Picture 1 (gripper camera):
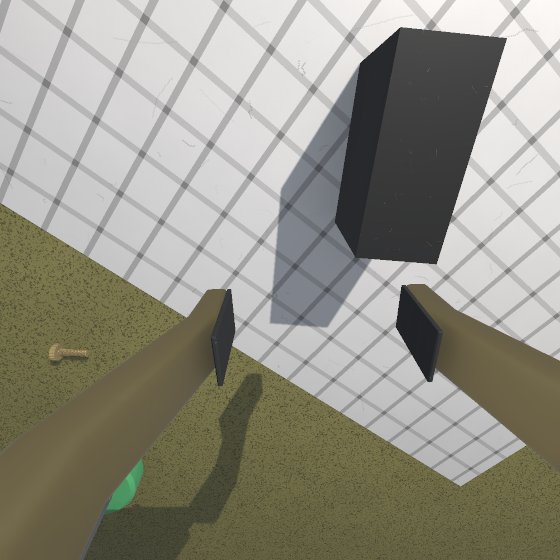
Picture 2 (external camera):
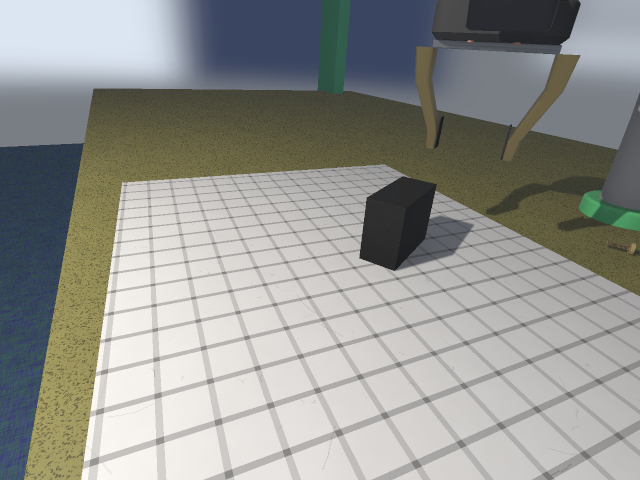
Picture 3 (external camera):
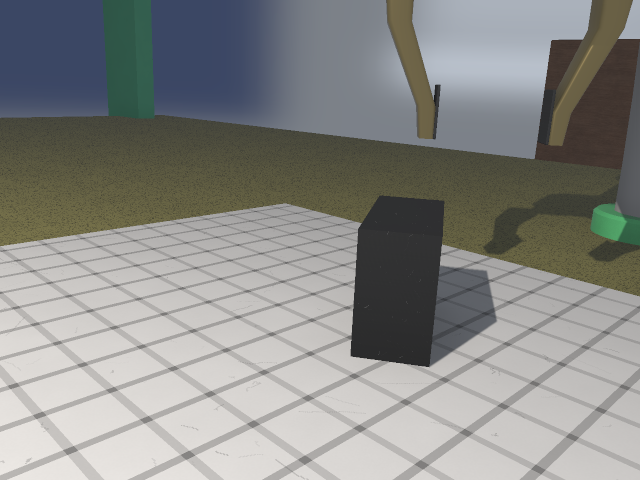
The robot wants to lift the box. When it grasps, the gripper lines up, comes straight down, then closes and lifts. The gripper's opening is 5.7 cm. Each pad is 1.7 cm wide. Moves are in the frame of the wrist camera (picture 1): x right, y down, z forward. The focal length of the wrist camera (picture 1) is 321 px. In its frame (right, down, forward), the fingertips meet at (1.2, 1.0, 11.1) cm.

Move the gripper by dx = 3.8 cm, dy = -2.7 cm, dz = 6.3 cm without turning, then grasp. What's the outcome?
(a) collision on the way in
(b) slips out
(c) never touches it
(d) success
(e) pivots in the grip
b

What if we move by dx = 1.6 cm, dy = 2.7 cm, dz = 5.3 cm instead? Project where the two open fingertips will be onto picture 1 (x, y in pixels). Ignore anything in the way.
(279, 354) and (391, 351)

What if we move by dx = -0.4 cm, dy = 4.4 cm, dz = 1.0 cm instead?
(226, 422) and (376, 419)

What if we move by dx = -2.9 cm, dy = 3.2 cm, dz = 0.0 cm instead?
(149, 402) and (312, 399)

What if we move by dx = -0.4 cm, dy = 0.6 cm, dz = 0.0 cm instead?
(221, 327) and (386, 323)

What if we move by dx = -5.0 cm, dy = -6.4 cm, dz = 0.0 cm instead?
(89, 127) and (252, 121)

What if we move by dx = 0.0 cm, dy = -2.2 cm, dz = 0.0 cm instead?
(233, 247) and (398, 243)

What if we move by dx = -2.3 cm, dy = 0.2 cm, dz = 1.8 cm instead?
(182, 310) and (324, 306)

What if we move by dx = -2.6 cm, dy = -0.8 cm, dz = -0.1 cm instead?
(156, 286) and (322, 282)
